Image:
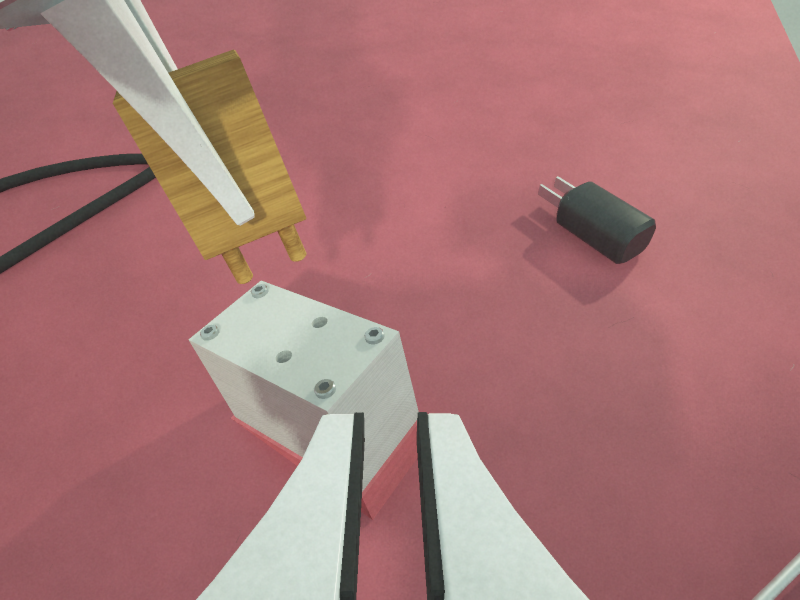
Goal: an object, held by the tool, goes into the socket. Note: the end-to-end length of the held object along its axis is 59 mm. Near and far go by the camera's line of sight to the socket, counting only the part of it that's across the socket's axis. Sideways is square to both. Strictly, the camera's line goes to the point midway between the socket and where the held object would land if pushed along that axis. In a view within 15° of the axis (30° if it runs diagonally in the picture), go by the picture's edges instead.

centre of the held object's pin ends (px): (272, 268)
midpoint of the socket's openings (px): (302, 338)
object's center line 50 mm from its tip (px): (193, 109)
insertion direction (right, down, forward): [0.17, 0.75, 0.64]
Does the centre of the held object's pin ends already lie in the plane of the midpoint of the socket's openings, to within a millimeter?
no
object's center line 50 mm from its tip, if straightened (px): (206, 107)
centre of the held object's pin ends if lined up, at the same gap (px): (277, 279)
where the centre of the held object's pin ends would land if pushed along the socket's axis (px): (296, 327)
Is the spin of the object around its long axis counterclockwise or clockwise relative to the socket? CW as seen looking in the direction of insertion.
clockwise
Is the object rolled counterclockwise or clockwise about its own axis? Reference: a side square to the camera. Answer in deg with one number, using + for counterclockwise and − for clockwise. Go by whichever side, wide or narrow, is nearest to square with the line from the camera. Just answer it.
-4.2
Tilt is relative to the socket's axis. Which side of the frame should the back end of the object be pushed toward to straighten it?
Right
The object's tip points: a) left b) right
b
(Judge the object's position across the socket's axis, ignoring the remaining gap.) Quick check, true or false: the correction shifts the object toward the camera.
True
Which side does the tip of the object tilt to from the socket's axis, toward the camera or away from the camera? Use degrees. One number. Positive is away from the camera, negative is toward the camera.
-2.1
